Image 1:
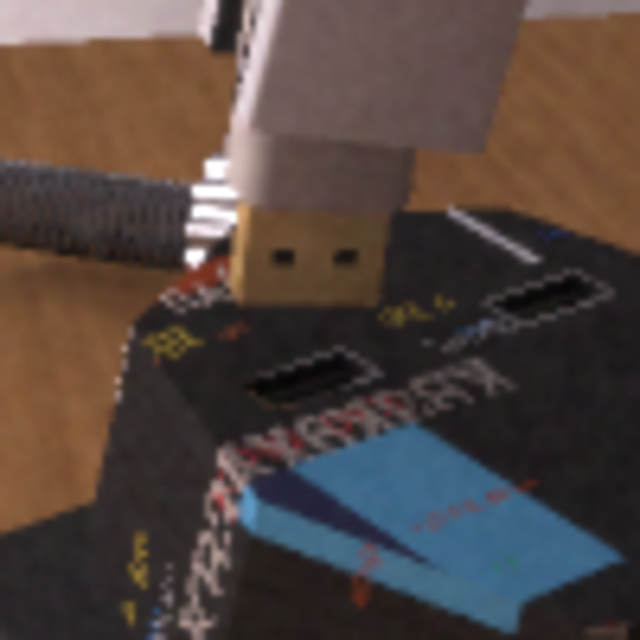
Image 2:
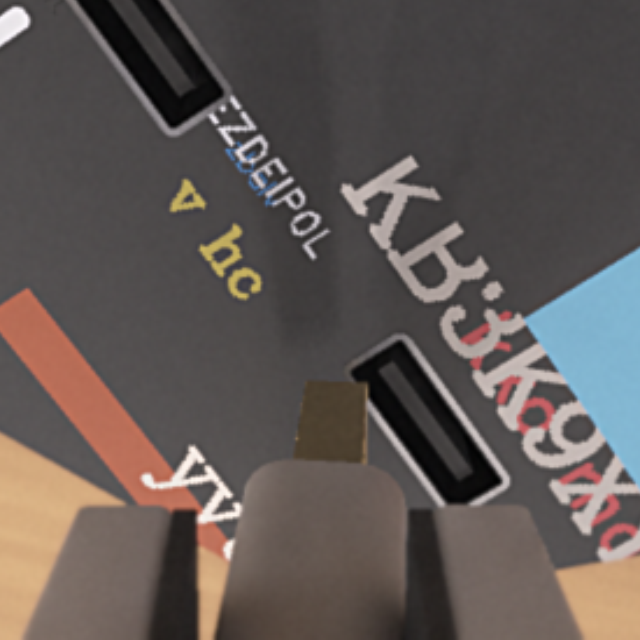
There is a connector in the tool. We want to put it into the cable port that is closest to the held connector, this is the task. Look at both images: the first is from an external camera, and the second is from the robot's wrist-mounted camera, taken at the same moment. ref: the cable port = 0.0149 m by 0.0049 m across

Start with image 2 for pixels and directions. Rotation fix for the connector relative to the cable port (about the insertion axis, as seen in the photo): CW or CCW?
CCW
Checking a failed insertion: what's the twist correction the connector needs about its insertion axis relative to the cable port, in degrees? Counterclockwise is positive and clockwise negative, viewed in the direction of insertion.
34°
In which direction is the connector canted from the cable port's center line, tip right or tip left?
right
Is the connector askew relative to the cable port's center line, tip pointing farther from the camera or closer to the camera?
closer
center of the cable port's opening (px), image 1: (309, 379)
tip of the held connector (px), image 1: (302, 297)
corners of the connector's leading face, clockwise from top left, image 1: (227, 287), (367, 290), (378, 308), (237, 305)
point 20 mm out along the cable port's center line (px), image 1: (352, 199)
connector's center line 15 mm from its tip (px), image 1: (321, 157)
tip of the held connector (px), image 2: (335, 466)
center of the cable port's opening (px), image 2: (427, 427)
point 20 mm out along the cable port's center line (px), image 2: (466, 606)
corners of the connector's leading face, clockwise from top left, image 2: (305, 378), (367, 381), (364, 550), (305, 547)
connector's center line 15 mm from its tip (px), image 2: (319, 622)
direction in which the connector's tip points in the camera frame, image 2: [0.09, -0.29, 0.95]
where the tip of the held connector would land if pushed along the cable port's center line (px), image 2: (333, 429)
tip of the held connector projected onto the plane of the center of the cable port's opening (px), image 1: (292, 342)
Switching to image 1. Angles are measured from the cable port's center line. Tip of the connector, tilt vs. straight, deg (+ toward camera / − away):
4°
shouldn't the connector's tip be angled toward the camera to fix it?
no
